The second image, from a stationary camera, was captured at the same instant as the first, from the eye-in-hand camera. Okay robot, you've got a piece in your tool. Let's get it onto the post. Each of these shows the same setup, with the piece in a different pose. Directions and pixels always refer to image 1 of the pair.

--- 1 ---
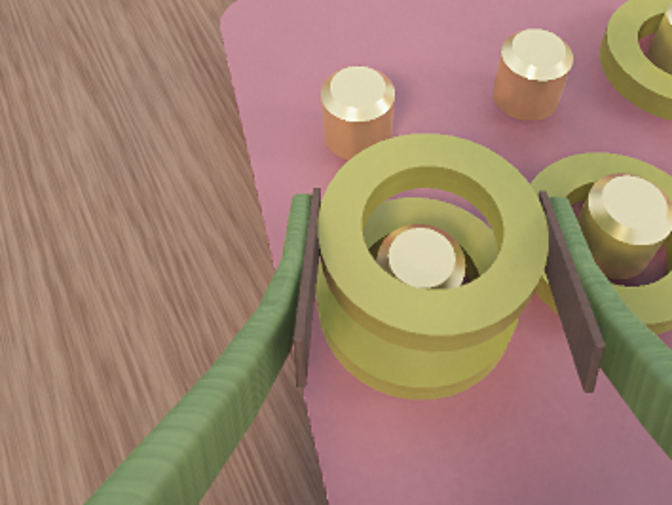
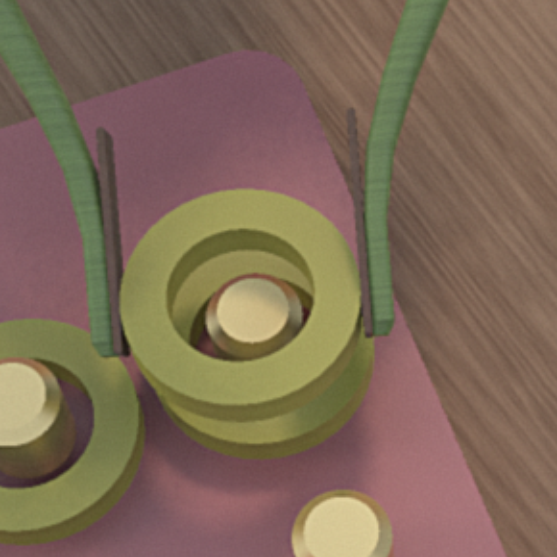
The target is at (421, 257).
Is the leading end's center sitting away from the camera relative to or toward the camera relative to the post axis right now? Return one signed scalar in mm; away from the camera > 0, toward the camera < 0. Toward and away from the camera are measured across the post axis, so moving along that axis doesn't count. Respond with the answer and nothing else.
2
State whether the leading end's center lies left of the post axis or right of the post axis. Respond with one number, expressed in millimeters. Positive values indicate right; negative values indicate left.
1

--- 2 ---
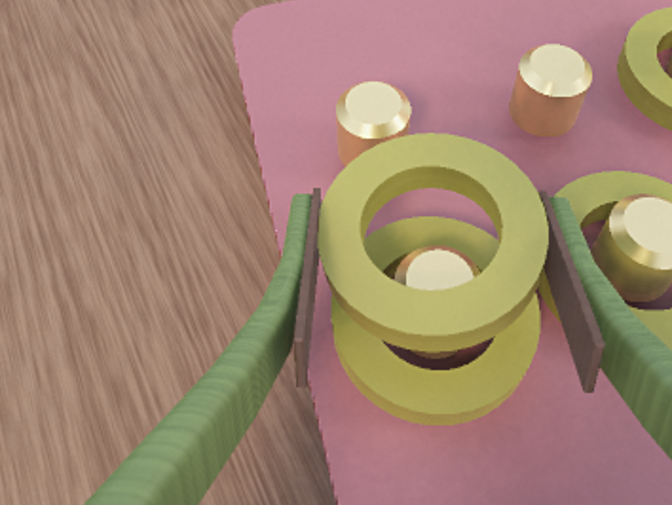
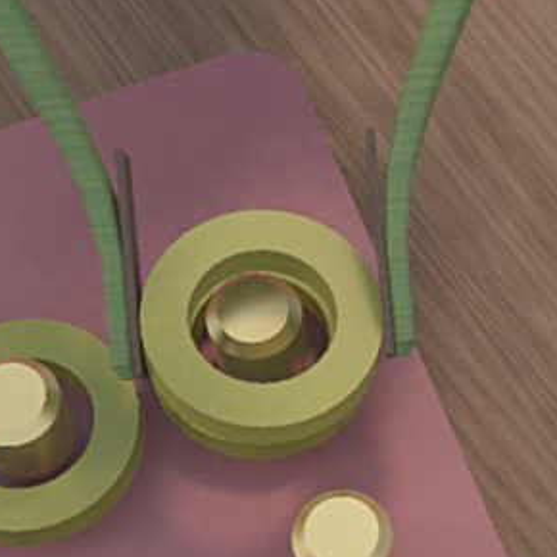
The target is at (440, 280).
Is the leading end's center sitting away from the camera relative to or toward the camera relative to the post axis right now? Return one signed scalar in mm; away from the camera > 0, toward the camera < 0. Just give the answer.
5
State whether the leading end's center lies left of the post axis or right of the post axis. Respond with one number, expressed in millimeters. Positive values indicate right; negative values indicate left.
-3

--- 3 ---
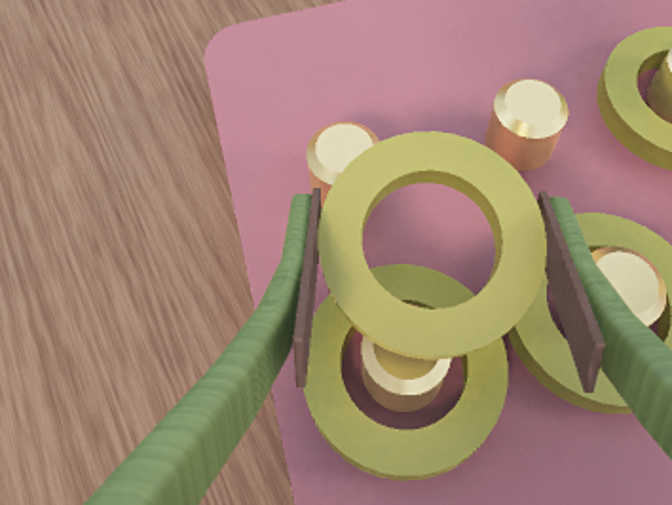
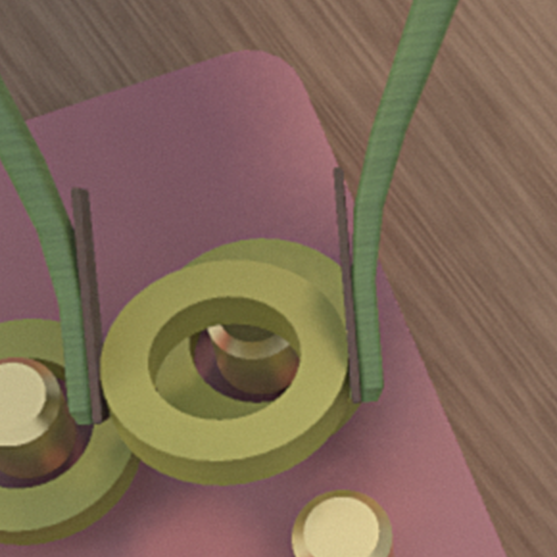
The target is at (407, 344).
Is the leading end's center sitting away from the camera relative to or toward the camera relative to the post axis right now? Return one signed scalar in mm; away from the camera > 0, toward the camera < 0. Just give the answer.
16
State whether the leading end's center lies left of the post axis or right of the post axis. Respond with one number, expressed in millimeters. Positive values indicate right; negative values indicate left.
0
